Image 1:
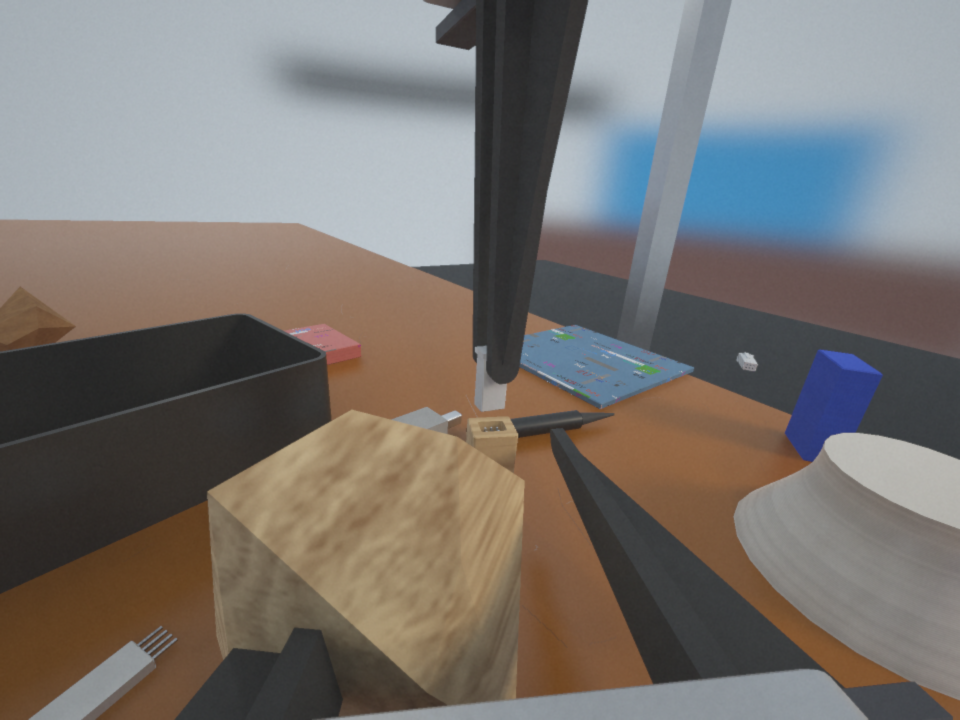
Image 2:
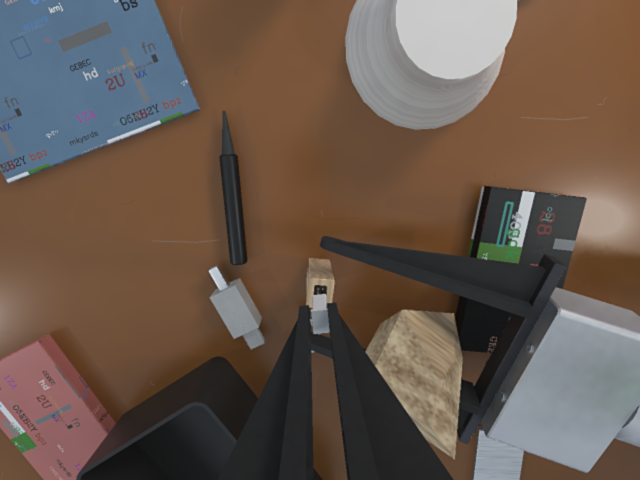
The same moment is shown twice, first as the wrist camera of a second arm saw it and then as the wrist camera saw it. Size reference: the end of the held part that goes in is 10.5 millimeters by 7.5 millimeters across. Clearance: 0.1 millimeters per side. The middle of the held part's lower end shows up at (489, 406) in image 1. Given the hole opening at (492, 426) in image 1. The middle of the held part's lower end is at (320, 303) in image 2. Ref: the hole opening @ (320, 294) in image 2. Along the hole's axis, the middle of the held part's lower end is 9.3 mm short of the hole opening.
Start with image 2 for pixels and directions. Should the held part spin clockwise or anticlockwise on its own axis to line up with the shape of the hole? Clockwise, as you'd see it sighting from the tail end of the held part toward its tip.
Clockwise
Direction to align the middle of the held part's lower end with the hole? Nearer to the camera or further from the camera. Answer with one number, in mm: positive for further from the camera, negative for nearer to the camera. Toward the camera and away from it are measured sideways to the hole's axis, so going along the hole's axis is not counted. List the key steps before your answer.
Image 2: tip at (320, 303), hole at (320, 294)
Image 1: tip at (489, 406), hole at (492, 426)
Let g be the gap along the axis, d the offset away from image 2's camera, and s the offset to the right in image 2
s ≈ -0.4 mm
In image 2 it looks 5.1 mm out along the axis: 0.36 g + 0.93 d = 5.1
In image 1 it looks 7.7 mm out along the axis: 0.86 g - 0.23 d - 0.47 s = 7.7
Solving: g = 9.2 mm, d = 1.9 mm
So: -1.9
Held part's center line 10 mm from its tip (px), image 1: (491, 383)
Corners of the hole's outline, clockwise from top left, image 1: (477, 421), (502, 420), (507, 430), (481, 431)
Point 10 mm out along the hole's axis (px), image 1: (494, 404)
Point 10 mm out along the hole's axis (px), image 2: (320, 300)
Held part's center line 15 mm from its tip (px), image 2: (320, 314)
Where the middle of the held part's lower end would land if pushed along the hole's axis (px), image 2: (319, 297)
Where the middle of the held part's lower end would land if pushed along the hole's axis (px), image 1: (487, 426)
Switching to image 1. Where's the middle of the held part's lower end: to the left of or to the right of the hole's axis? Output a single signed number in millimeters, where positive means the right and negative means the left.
-1.9
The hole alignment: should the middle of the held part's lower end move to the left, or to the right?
Right
